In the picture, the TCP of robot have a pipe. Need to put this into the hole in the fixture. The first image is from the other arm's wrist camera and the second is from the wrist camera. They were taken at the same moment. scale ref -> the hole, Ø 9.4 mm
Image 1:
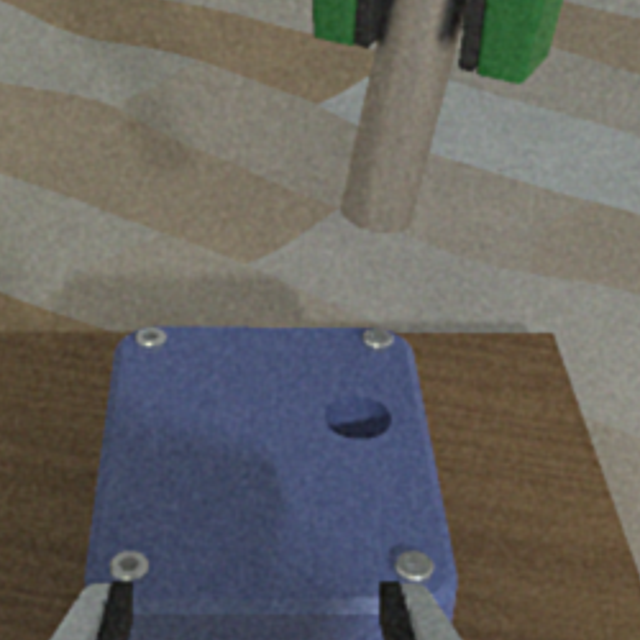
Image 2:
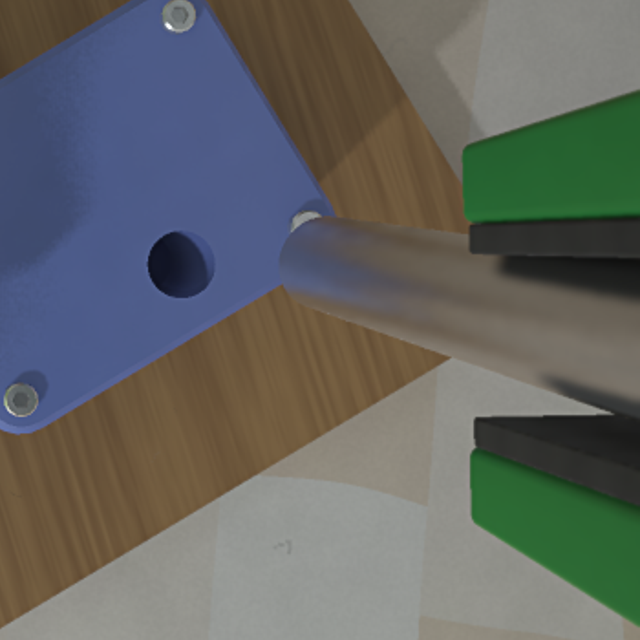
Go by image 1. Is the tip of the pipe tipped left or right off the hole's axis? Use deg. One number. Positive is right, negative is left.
-8
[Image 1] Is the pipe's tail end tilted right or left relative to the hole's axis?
Right
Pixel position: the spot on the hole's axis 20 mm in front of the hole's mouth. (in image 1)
[367, 299]
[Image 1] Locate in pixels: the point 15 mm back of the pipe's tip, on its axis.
[401, 107]
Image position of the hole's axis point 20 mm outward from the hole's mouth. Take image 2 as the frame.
[244, 269]
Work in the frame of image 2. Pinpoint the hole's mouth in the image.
[181, 264]
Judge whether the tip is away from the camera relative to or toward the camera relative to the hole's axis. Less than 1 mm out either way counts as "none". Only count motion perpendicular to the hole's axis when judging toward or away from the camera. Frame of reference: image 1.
Away
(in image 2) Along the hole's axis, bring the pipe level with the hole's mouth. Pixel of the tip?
[202, 257]
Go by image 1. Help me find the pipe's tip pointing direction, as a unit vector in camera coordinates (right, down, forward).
[-0.15, 0.81, 0.57]
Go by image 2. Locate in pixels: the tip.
[324, 262]
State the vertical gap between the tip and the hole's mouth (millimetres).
31
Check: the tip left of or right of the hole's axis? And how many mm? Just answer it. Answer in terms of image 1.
0 mm
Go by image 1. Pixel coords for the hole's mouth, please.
[357, 417]
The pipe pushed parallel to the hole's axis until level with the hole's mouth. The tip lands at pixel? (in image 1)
[360, 403]
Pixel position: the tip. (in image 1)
[375, 213]
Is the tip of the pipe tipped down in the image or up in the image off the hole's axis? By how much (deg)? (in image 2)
7° up
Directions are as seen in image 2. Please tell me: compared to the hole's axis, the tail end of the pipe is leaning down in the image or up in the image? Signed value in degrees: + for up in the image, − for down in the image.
-7
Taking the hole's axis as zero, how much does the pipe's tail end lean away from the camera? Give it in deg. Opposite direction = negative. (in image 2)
4
